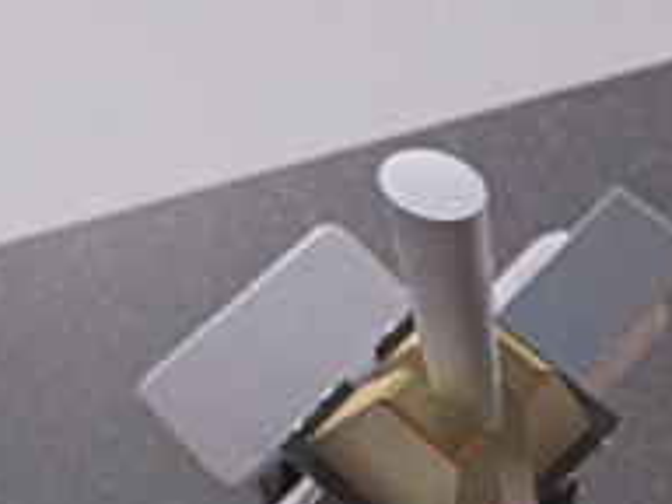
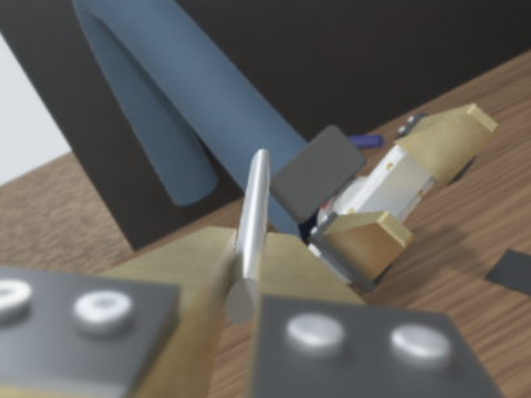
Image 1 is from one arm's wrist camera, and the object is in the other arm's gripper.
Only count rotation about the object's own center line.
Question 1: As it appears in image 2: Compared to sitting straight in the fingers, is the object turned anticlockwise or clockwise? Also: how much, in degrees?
Clockwise, 14°
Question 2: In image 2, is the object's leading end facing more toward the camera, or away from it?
Away
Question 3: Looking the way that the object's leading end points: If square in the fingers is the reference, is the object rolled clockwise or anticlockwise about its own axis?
Clockwise
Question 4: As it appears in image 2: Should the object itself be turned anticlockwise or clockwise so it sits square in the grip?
Anticlockwise
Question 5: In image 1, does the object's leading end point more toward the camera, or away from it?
Toward
